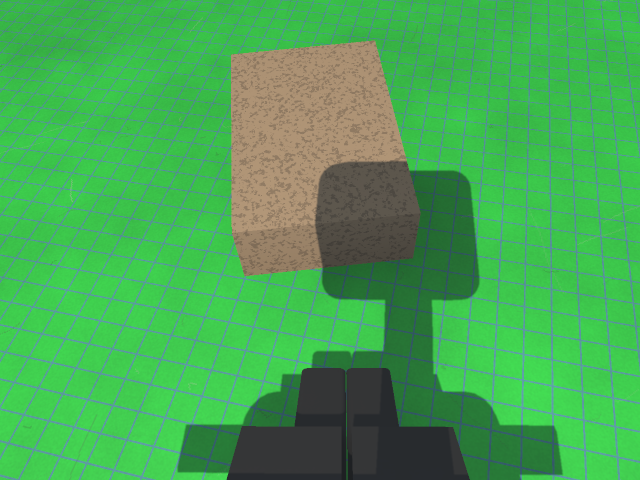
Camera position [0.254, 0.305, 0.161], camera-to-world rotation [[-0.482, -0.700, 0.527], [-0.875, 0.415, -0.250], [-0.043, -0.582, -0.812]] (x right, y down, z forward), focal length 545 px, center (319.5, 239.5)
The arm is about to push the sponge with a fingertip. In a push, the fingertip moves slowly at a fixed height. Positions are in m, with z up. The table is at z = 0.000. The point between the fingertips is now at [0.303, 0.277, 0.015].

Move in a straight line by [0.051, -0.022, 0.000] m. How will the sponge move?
It slides along with almost no turn.
